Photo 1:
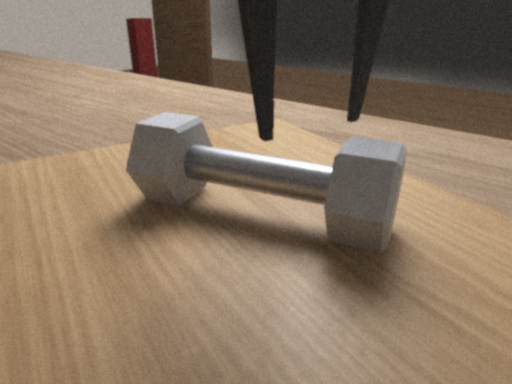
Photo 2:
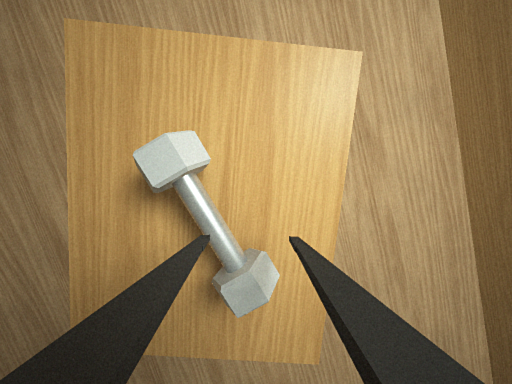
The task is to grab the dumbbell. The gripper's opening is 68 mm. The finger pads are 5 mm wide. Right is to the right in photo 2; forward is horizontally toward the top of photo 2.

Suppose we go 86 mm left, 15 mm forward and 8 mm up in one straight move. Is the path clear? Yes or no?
Yes
